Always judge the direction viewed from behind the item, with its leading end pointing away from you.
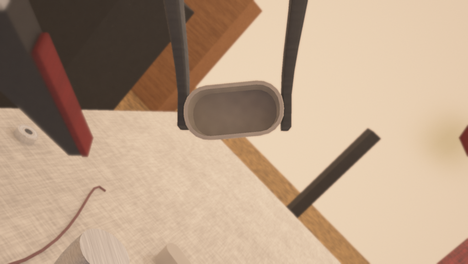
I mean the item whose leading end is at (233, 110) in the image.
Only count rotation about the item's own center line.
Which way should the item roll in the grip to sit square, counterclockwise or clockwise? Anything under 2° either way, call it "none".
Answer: Counterclockwise
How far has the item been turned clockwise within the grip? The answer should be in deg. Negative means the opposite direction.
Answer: 6
